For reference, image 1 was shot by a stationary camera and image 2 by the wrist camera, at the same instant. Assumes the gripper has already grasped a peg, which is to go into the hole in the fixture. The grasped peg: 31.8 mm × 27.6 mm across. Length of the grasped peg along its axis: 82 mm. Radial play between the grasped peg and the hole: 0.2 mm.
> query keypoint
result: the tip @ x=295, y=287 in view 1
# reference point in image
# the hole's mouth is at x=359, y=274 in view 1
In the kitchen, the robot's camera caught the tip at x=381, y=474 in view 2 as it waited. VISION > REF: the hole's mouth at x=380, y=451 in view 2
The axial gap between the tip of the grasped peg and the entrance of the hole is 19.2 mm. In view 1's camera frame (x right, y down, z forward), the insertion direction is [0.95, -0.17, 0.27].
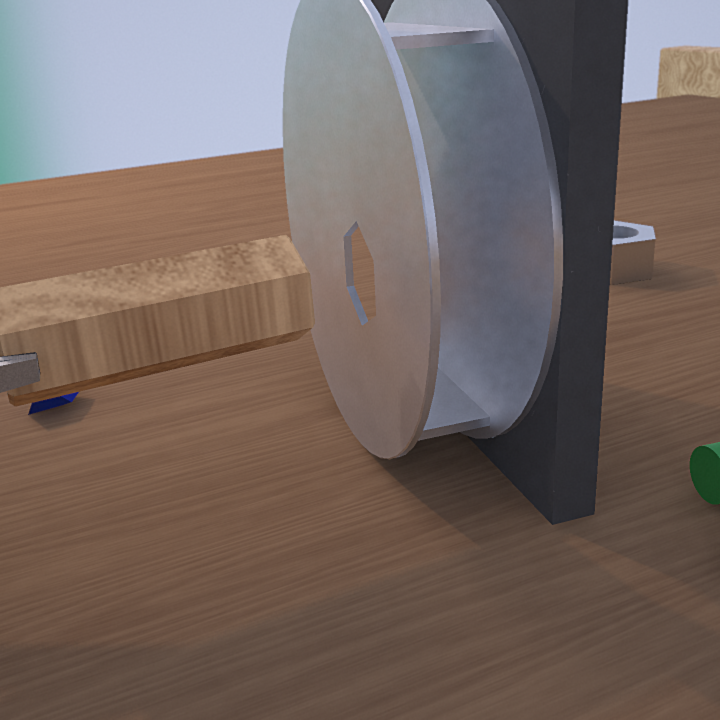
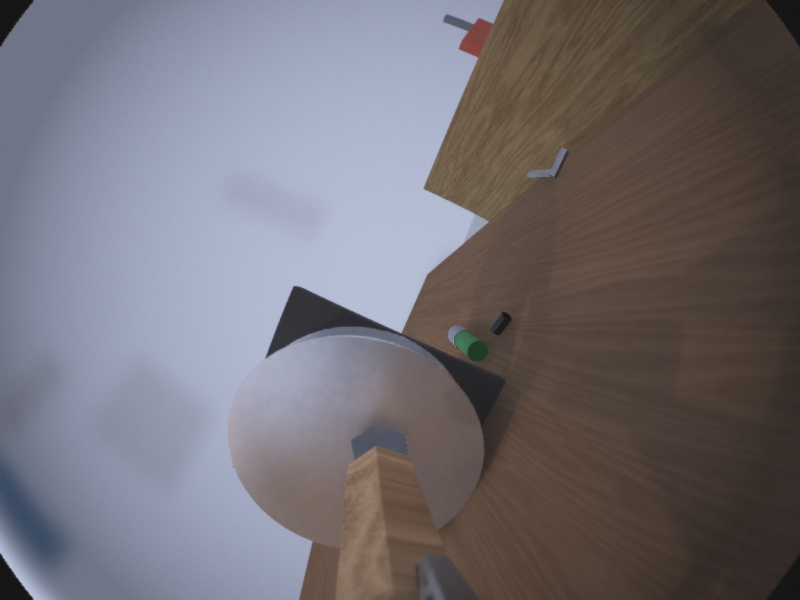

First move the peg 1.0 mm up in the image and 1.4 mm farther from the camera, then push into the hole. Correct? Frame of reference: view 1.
Not yet. That move goes the wrong way. Tilt the peg's back end 3 degrees up in the image and 7 degrees farther from the camera, pivoting on its tip. Twist it 2 degrees clockwise, as seen from its back end. Move the peg 1.0 mm up in the image and 1.4 mm closer to the camera. Then slide it straight in.
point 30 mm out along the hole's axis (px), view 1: x=259, y=289
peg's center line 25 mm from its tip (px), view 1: x=212, y=305
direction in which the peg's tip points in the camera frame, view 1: [0.90, -0.22, 0.38]
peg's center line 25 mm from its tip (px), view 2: x=385, y=504
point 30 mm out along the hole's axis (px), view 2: x=379, y=486
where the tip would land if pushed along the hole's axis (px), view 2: x=381, y=453
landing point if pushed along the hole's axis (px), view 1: x=358, y=278
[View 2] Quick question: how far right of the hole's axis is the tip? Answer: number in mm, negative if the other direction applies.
0.9
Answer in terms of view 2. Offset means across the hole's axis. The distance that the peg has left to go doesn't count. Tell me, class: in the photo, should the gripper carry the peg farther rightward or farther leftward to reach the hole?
It should carry it farther leftward.
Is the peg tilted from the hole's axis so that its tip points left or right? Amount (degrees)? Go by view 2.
3 degrees left
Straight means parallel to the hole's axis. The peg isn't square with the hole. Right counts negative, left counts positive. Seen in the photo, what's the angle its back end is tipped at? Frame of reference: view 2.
-3°
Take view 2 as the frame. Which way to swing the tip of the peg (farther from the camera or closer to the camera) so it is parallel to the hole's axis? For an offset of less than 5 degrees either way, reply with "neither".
closer
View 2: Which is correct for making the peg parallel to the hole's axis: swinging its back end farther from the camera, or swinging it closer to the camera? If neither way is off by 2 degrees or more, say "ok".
farther
